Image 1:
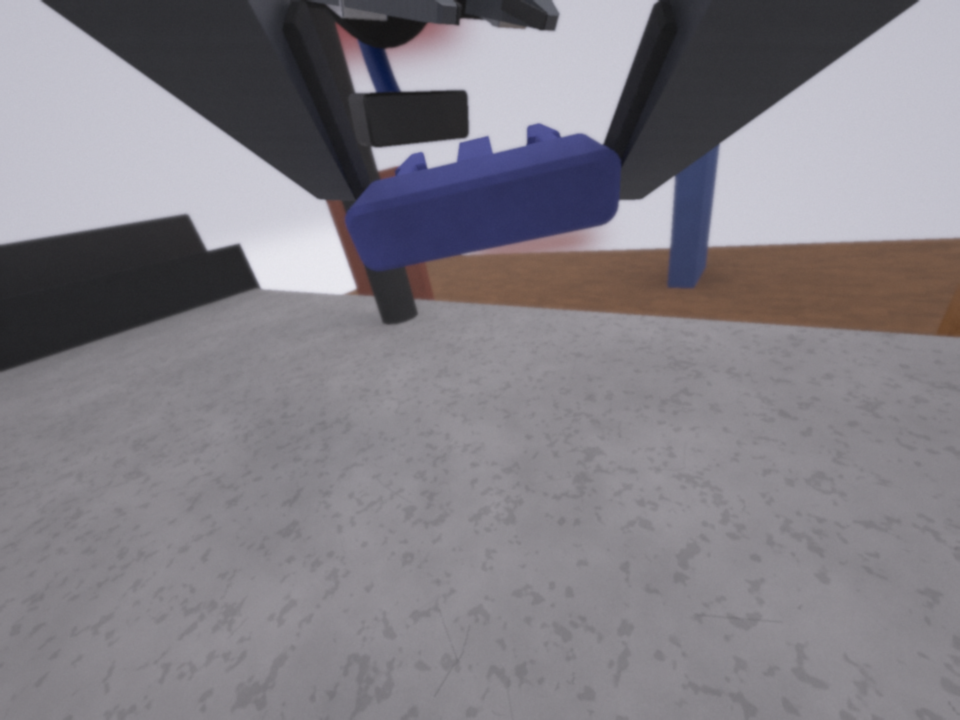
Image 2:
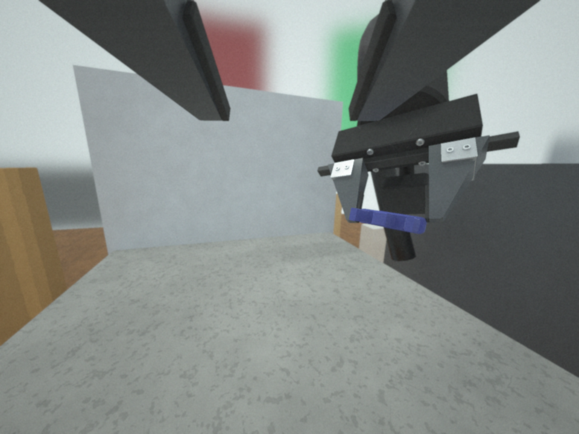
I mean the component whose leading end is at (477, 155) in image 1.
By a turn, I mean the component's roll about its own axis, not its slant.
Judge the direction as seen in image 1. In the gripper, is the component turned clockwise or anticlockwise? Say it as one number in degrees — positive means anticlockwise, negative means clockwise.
12
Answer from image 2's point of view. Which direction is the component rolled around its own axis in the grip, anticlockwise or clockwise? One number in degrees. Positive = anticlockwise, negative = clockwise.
-12
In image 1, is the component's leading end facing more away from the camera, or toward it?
away
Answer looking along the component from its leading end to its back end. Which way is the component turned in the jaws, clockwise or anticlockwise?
clockwise
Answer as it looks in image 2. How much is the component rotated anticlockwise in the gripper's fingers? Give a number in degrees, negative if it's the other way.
-12
